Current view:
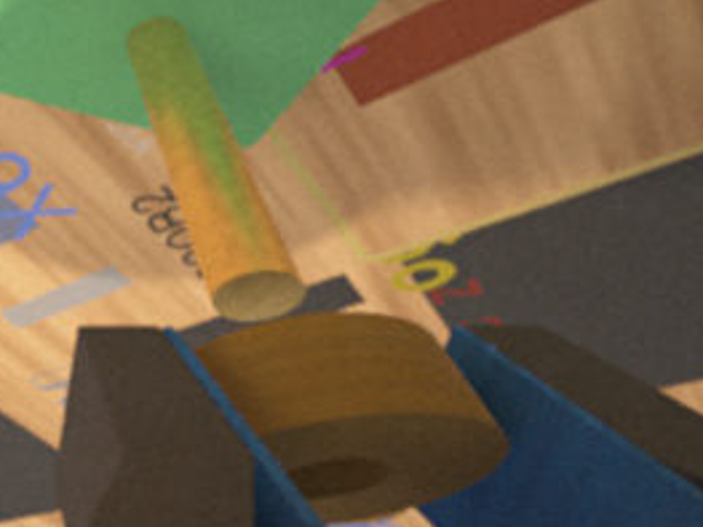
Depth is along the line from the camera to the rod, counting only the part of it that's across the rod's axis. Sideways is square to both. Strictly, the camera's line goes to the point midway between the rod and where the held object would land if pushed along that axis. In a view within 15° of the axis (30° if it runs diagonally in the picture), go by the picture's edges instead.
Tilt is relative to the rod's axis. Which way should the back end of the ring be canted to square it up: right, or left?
It should be canted left.

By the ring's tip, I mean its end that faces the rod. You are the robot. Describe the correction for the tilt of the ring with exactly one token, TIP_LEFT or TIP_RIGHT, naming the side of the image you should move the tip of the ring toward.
TIP_RIGHT

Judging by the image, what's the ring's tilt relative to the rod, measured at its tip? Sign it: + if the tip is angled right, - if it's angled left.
-4°

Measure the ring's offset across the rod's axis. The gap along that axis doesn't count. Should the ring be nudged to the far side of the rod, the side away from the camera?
No

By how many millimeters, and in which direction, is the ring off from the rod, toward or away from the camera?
1.1 mm away from the camera

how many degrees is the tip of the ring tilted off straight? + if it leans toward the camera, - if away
+4°

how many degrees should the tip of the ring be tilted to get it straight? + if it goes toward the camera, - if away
-4°

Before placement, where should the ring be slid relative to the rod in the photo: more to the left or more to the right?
It should be slid more to the right.

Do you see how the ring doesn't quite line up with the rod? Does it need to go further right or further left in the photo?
It needs to go further right.

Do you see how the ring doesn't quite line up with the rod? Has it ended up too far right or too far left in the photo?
It's ended up too far left.
